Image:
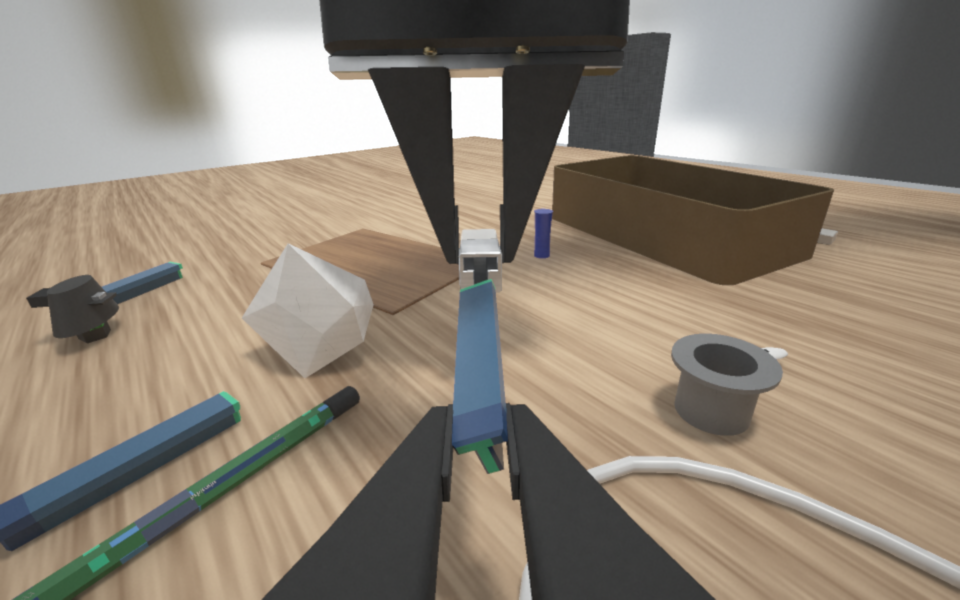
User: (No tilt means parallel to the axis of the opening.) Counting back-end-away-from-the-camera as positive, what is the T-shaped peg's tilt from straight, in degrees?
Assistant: 9 degrees
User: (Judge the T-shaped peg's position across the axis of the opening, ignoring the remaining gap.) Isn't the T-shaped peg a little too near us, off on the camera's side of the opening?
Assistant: No
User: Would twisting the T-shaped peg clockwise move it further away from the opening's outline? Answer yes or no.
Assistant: No
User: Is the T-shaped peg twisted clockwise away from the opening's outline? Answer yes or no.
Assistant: No
